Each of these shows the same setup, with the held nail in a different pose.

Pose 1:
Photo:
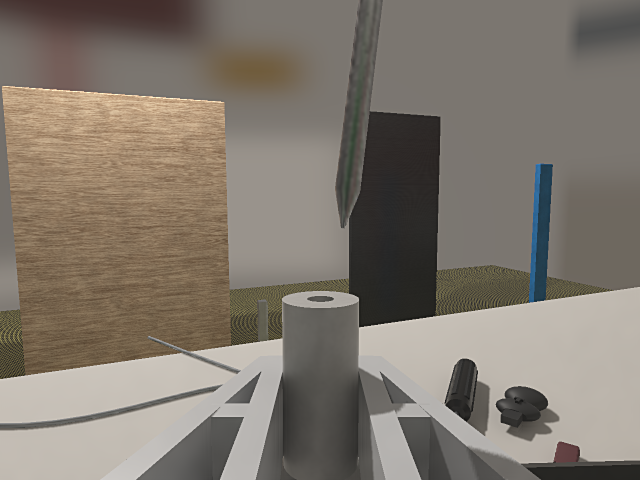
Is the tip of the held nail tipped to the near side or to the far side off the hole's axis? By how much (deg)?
11 degrees to the near side
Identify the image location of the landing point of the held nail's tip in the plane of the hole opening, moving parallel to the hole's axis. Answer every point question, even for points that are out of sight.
(342, 301)
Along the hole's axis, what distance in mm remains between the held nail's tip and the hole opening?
9.8 mm

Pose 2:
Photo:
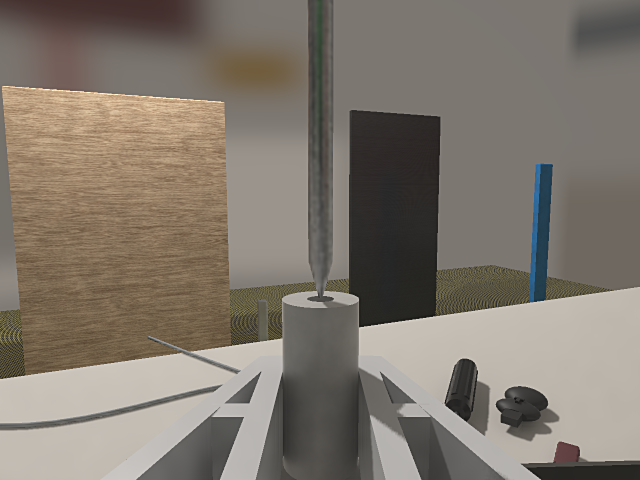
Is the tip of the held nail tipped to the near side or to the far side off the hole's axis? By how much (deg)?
0 degrees
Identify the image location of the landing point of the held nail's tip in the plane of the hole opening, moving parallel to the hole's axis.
(320, 298)
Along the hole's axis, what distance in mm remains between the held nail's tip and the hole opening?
0.1 mm

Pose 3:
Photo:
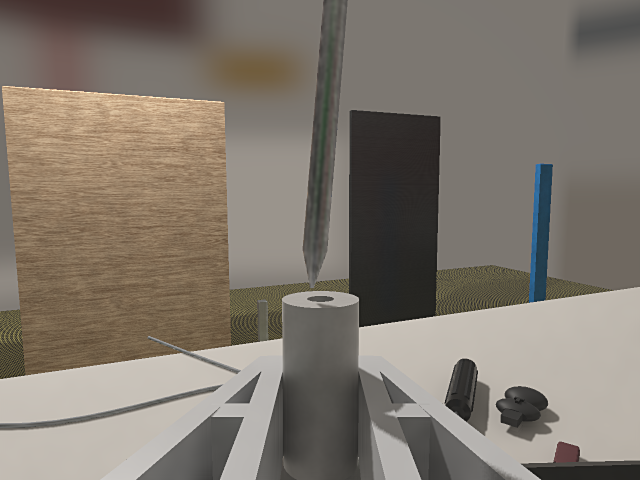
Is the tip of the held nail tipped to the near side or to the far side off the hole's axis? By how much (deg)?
7 degrees to the near side
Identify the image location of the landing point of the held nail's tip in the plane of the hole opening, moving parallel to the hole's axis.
(311, 300)
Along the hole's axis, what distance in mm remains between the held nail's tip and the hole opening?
1.8 mm

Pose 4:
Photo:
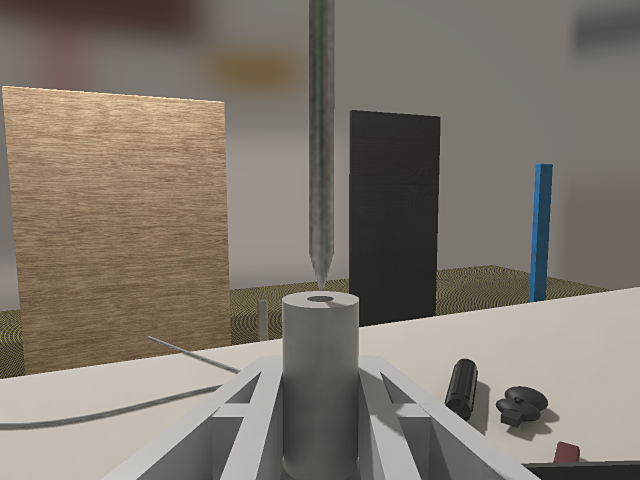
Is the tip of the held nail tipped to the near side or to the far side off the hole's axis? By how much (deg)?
0 degrees
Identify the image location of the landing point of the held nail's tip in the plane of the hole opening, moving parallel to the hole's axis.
(321, 299)
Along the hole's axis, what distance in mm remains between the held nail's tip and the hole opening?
1.2 mm

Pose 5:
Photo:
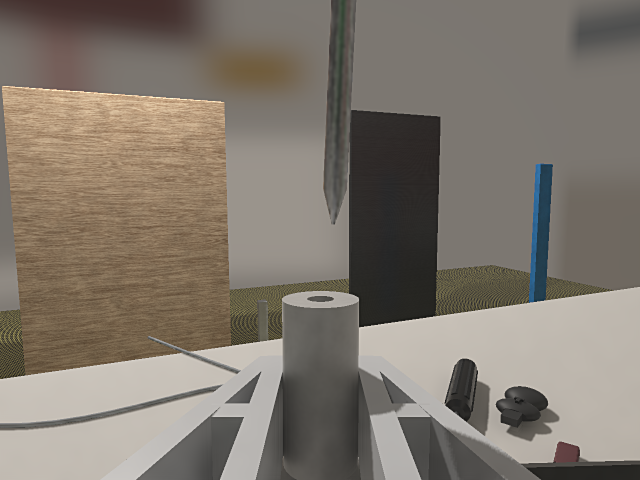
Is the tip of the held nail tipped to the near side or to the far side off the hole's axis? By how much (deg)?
2 degrees to the far side
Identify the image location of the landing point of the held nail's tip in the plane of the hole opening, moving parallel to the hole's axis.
(333, 294)
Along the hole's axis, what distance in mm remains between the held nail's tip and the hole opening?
10.0 mm

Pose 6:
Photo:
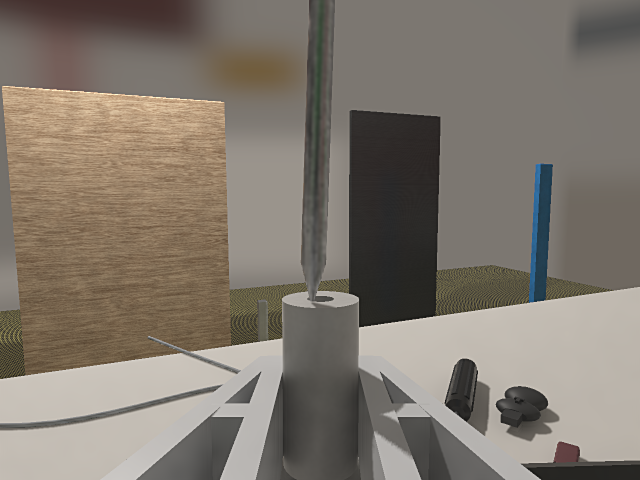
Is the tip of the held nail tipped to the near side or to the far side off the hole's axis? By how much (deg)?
3 degrees to the near side
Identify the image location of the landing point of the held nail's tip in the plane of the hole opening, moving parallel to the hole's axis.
(312, 302)
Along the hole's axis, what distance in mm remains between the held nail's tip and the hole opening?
0.2 mm

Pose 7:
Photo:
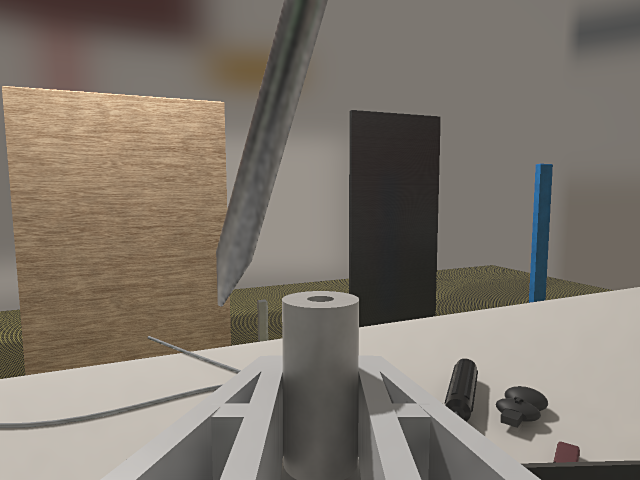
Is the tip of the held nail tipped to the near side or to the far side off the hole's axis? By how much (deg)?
10 degrees to the far side
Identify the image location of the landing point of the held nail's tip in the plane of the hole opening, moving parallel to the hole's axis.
(221, 343)
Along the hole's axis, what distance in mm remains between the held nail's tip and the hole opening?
3.6 mm
